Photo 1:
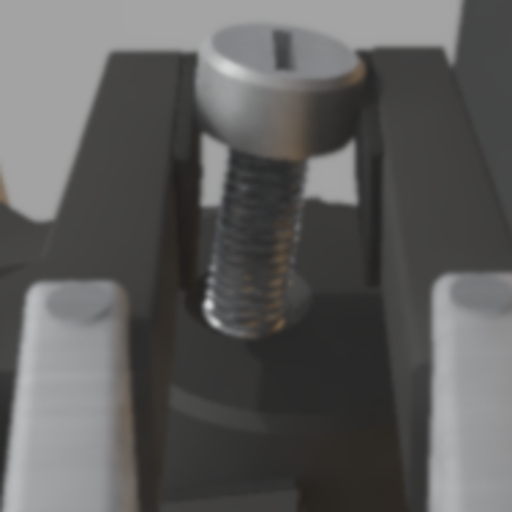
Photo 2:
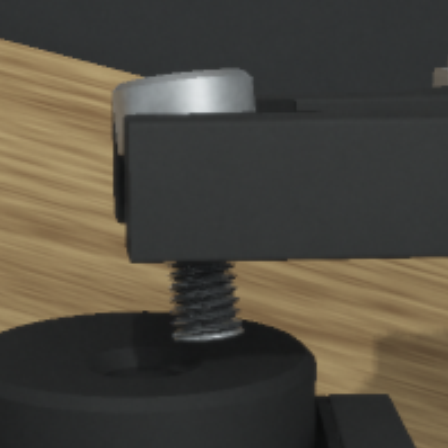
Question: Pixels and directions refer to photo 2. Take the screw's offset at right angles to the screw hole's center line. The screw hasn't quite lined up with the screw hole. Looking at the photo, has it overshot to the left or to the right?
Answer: It has overshot to the right.
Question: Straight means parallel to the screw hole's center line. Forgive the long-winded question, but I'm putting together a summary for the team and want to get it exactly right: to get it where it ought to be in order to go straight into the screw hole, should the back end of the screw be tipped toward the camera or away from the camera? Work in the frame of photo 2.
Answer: Toward
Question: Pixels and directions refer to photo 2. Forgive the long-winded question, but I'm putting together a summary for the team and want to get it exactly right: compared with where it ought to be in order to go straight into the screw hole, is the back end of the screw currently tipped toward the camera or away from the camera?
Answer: Away
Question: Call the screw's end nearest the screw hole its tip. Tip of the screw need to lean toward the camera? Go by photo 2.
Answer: No
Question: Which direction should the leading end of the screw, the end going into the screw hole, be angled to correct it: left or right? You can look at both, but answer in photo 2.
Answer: left
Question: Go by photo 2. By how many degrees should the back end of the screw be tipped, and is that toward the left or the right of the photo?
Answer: 6°, toward the right.
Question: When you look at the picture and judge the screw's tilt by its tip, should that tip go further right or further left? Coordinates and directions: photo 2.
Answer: The tip should go further left.
